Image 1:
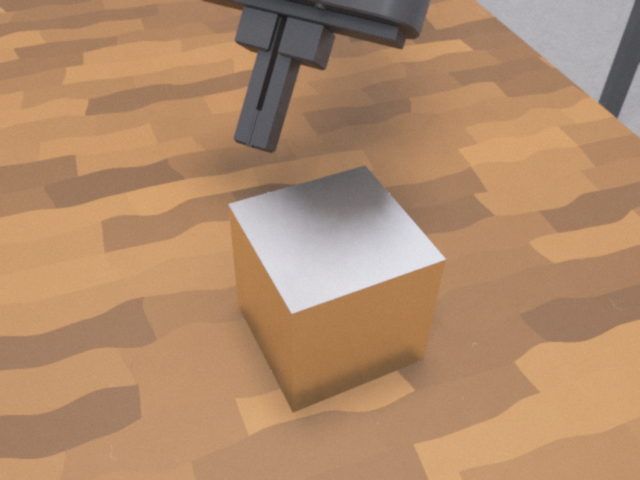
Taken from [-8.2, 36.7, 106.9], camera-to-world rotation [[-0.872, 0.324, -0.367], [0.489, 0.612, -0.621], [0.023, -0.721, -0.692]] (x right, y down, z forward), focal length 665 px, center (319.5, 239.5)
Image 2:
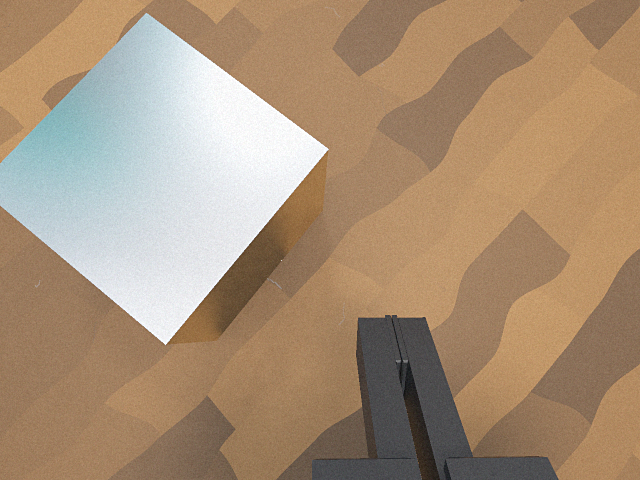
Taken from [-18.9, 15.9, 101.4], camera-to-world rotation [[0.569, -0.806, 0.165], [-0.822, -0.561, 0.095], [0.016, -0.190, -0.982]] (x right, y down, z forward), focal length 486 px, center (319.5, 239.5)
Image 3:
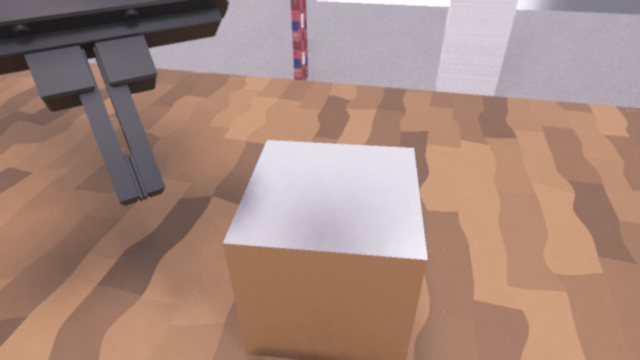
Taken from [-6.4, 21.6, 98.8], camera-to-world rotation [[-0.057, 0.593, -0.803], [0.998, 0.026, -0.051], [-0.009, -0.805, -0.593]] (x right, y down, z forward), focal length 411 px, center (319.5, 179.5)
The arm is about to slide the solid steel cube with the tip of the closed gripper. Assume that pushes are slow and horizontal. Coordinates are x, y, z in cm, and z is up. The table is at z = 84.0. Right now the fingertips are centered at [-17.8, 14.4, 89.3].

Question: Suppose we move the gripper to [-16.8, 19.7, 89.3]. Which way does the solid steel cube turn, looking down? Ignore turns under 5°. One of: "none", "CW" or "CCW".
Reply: CCW

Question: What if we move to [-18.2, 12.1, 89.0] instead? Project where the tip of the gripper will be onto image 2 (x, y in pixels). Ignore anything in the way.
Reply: [455, 400]

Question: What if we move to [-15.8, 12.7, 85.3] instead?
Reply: [443, 312]
